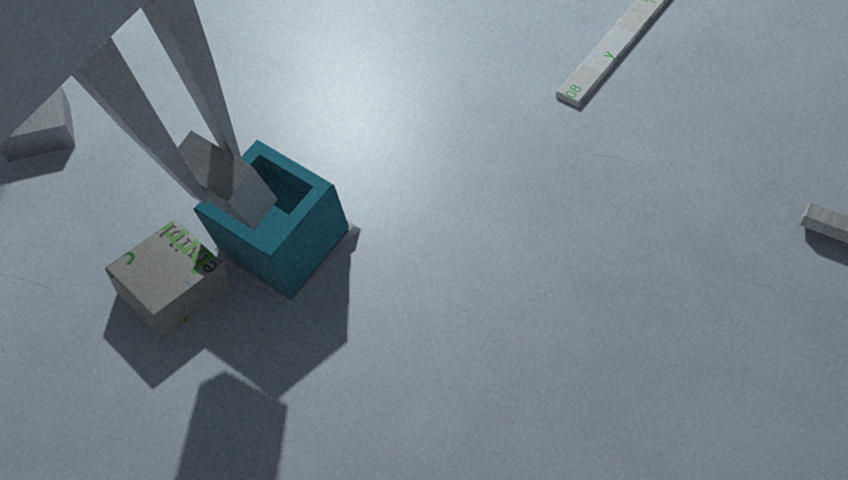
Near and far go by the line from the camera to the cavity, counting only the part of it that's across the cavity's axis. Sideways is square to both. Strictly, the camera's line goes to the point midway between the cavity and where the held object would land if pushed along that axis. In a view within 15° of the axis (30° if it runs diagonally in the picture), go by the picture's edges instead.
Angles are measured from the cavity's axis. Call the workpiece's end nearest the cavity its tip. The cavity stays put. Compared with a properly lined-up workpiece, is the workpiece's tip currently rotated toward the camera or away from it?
The tip is rotated 8.1° away from the camera.

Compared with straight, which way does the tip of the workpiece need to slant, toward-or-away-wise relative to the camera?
Toward the camera

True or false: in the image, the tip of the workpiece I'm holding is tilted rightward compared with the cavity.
True

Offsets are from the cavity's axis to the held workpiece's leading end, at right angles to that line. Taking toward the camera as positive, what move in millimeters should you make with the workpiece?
-7.6 mm

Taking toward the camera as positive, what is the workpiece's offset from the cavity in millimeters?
7.6 mm

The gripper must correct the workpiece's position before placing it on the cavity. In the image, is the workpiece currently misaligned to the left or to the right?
To the left

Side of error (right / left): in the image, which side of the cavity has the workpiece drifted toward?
Left
